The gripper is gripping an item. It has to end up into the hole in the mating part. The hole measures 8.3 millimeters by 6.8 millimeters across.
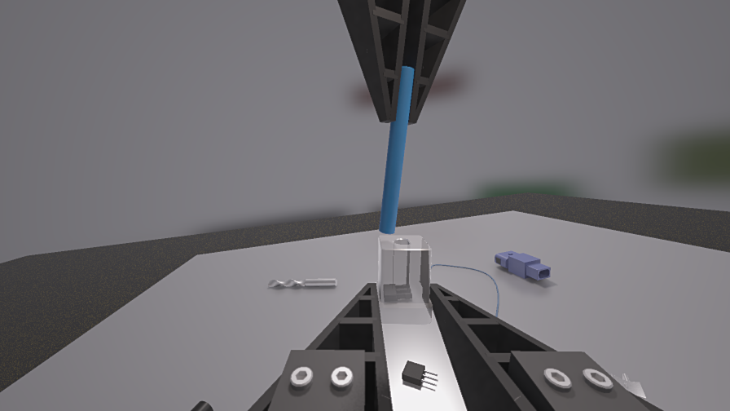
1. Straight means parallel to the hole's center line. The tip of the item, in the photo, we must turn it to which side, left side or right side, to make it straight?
right

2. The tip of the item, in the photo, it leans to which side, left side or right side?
left

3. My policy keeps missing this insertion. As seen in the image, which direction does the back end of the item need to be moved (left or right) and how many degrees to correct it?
Left, 5 degrees

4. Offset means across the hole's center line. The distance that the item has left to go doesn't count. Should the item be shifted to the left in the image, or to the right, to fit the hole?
It should be shifted to the right.
